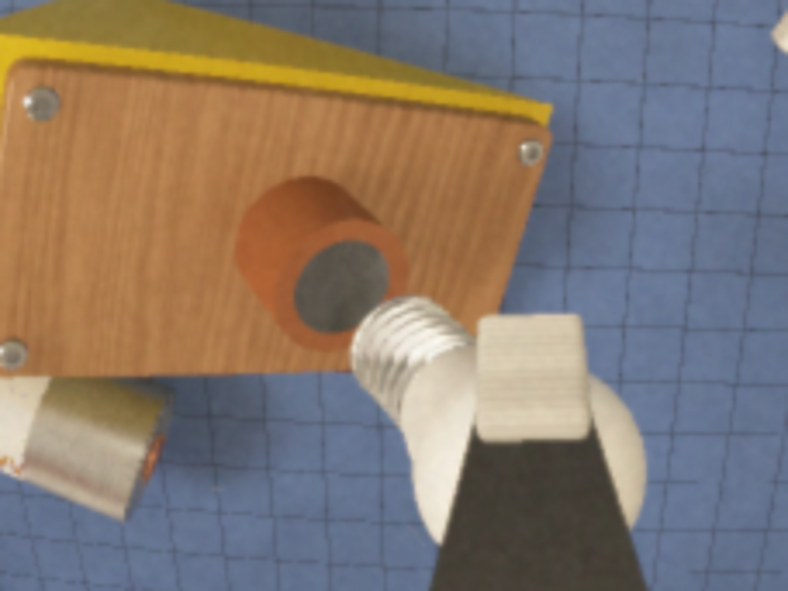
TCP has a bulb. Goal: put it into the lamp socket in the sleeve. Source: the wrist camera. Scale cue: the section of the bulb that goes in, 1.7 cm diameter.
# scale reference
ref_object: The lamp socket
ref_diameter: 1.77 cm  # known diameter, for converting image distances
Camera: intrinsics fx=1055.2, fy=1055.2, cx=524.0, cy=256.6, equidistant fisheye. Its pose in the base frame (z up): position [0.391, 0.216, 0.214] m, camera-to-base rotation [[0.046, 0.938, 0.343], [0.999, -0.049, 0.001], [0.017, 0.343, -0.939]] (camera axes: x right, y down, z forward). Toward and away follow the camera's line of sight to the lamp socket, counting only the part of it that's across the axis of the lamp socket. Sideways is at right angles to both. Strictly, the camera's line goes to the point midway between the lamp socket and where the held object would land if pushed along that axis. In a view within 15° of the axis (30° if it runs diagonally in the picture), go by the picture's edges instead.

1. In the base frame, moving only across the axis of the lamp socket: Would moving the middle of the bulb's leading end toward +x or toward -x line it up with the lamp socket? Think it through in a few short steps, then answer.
Move to the right ≈ -0.5 mm, along [-0.55, 0.76, -0.35]
Move further from the camera ≈ 2.4 mm, along [0.82, 0.39, -0.42]
x: -0.5 × -0.55 + 2.4 × 0.82 = 2.2 mm
Answer: +x
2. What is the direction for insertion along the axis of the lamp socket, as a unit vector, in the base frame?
[-0.18, -0.52, -0.83]
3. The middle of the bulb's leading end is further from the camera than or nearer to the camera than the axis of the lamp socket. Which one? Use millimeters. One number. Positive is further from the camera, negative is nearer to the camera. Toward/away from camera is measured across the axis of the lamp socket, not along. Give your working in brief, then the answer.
Leading end at x=398, y=343, lamp socket at x=342, y=287
Gap along the axis ≈ 22.3 mm
Pushed straight in, it lands at x=337, y=277
Its miss has a component of 11.3 px nearer to the camera
Scale that way ≈ 4.75 px/mm
Offset = 11.3 / 4.75 = 2.4 mm
Answer: -2.4
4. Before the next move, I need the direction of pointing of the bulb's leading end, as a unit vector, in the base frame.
[-0.15, -0.53, -0.83]
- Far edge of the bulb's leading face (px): x=423, y=371
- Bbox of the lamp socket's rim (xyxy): [294, 239, 389, 333]
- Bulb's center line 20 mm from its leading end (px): x=466, y=410
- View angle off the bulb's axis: 41 degrees
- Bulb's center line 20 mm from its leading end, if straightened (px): x=465, y=415
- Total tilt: 2 degrees
